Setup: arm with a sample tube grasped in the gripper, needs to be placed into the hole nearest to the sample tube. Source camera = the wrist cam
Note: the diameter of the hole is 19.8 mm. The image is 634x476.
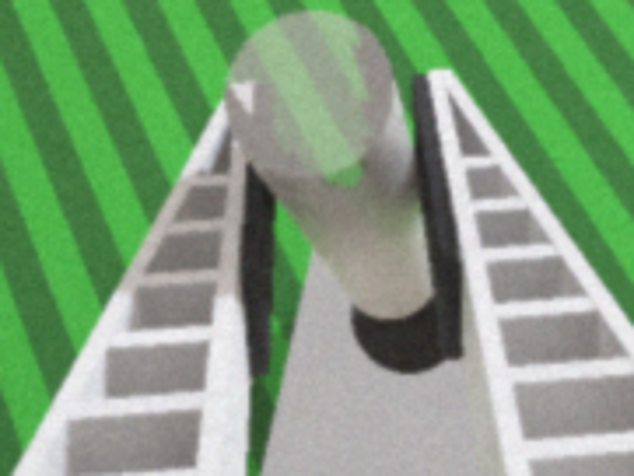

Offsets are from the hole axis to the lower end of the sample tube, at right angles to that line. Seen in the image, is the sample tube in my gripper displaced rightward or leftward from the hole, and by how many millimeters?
Leftward, 3.3 mm

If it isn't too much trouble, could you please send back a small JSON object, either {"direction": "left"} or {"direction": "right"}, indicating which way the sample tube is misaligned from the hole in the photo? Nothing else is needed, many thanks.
{"direction": "left"}

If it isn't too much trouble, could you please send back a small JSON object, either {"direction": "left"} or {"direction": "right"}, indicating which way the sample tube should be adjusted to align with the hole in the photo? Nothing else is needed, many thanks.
{"direction": "right"}

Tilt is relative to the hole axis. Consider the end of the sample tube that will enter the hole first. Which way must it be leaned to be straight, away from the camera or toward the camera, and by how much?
Toward the camera, 8.5°

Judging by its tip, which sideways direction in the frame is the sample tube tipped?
Right

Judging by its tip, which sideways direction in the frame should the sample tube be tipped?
Left
